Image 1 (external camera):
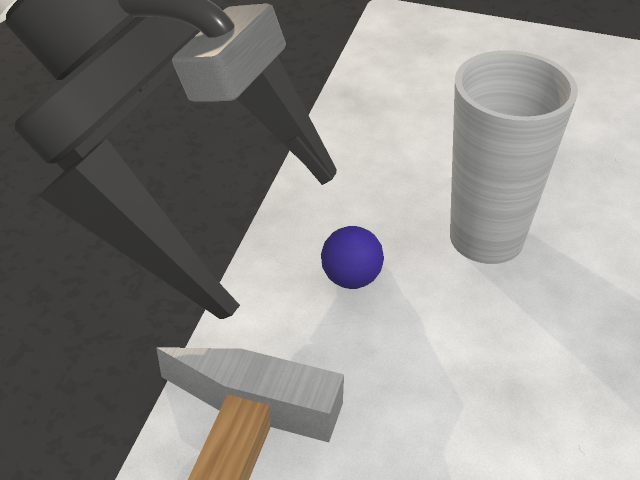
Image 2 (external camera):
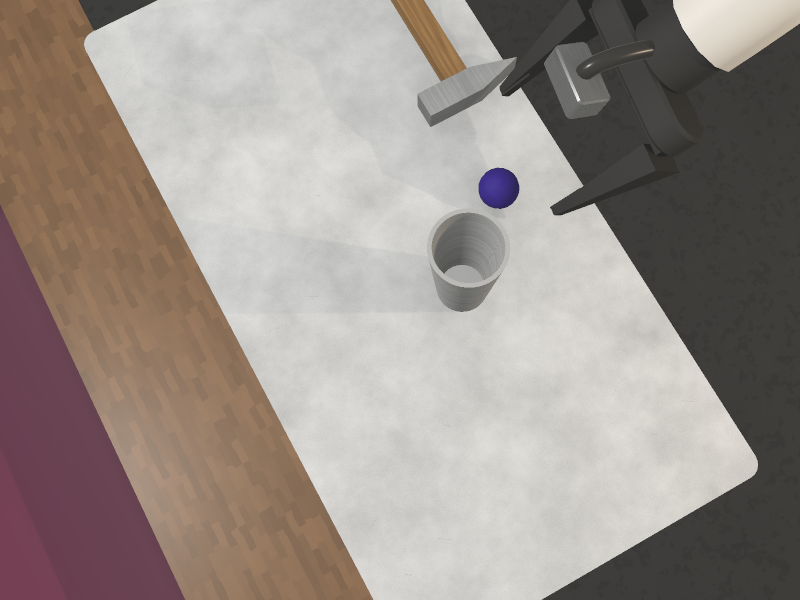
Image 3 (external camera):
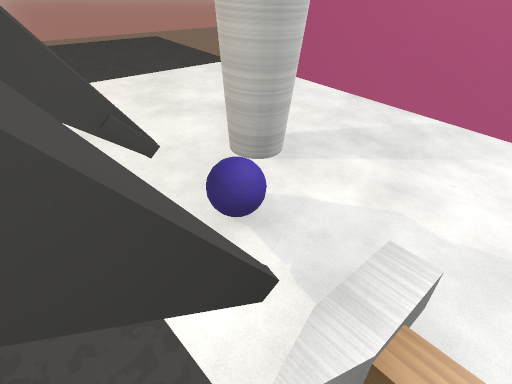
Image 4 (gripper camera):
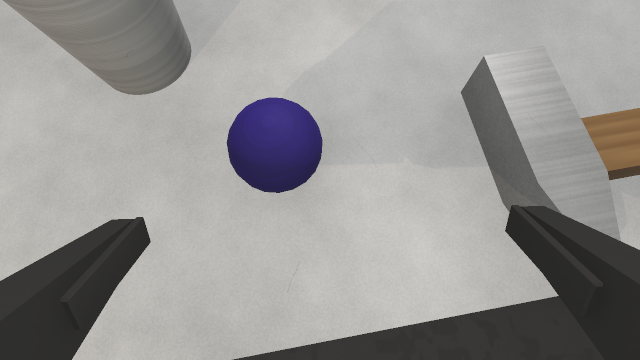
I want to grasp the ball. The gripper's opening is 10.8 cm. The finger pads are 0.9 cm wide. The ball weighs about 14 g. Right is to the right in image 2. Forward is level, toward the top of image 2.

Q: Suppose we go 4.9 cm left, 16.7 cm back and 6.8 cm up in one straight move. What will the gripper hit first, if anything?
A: The cup
